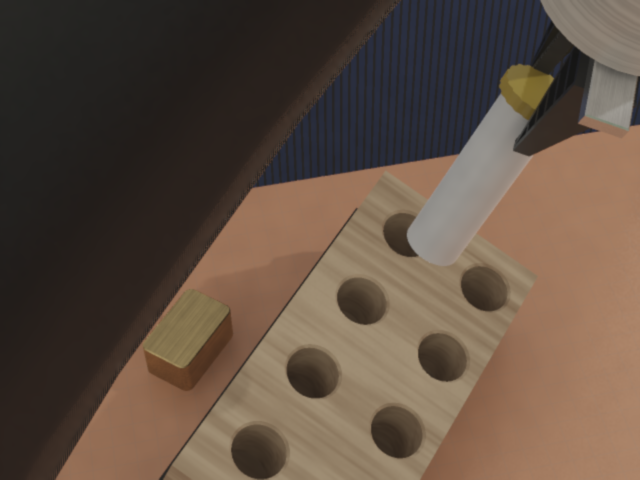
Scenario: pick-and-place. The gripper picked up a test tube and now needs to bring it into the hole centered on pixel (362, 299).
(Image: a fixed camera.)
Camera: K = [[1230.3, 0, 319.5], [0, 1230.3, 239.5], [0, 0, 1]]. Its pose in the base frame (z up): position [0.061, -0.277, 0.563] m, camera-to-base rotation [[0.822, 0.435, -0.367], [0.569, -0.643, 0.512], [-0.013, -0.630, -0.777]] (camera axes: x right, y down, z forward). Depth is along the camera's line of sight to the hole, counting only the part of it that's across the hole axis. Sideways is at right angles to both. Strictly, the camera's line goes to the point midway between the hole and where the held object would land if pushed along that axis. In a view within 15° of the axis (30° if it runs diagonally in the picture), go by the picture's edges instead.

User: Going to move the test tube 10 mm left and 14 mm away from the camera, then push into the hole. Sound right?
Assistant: No. Swing the test tube's back end 18° towards the camera, pivoting on its tip. Then make that move, and slide it straight in.

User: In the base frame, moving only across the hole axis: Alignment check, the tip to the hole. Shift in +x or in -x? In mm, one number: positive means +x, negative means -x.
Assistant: -10

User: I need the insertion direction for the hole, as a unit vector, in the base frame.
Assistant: [-0.34, -0.03, -0.94]

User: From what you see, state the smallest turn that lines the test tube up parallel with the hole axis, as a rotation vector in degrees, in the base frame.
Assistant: [17, 2, -6]

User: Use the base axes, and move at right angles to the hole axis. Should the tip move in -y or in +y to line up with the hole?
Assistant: +y

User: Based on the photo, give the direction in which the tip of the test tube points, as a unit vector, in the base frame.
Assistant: [-0.28, -0.34, -0.90]

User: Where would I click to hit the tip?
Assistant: (431, 245)

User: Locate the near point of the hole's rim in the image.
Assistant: (348, 317)

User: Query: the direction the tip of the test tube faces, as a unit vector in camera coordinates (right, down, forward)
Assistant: [-0.41, 0.66, 0.62]

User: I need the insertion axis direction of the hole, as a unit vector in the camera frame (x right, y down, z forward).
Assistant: [-0.28, 0.46, 0.84]

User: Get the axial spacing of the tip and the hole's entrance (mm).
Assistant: 90

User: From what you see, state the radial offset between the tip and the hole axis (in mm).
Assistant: 17
